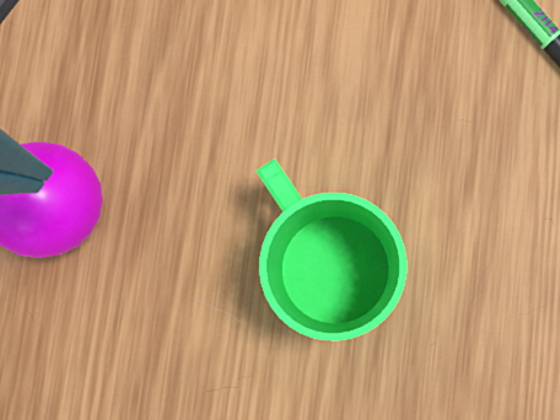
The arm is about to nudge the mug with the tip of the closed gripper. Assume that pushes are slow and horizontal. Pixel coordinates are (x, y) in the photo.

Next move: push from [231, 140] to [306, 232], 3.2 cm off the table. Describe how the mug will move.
It slides along with almost no turn.
